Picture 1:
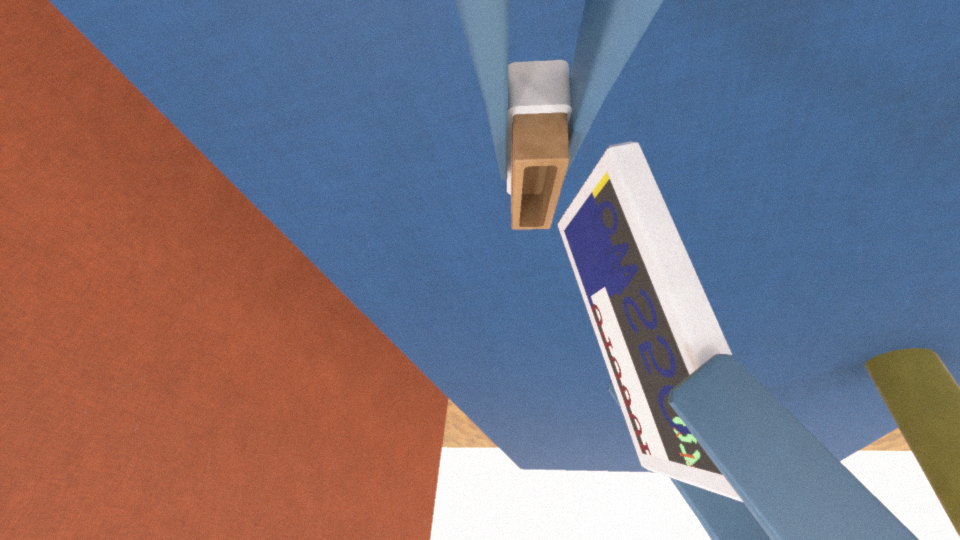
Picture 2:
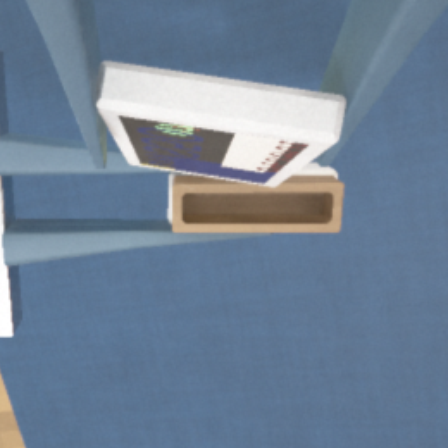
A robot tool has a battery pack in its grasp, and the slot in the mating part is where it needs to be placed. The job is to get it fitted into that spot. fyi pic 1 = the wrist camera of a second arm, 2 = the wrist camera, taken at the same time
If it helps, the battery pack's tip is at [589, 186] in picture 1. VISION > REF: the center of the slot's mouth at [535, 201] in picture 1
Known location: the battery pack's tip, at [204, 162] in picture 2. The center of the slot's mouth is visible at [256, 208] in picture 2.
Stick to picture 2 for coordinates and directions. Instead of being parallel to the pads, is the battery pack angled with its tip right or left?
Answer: right
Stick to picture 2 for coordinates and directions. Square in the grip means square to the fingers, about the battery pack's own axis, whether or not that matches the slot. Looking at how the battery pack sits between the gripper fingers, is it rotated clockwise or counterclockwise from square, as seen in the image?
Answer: Clockwise
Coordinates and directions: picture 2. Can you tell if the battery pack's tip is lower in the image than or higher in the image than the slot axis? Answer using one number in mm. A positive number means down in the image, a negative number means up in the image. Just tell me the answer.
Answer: -14
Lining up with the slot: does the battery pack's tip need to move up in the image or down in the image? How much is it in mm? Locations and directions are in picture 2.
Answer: down, 14 mm
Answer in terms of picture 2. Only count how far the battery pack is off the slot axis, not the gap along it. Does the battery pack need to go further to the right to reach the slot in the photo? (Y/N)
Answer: Y
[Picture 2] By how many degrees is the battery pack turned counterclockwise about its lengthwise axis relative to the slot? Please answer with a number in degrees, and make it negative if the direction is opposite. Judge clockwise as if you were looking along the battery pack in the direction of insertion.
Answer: -9
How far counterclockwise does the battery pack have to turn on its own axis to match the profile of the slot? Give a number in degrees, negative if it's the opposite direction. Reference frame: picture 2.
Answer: 9
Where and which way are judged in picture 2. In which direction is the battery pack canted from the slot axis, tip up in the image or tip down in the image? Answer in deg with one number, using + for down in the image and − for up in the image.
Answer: 15
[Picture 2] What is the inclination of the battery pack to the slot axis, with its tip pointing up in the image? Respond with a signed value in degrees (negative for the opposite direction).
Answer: -15
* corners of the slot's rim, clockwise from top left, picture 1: [524, 166], [558, 165], [543, 226], [518, 227]
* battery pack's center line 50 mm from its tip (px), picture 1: [657, 364]
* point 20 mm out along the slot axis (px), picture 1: [537, 260]
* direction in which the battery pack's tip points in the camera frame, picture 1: [-0.26, -0.93, 0.28]
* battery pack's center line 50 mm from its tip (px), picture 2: [211, 129]
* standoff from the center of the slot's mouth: 3 mm
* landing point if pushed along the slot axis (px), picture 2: [203, 160]
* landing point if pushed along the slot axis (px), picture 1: [588, 175]
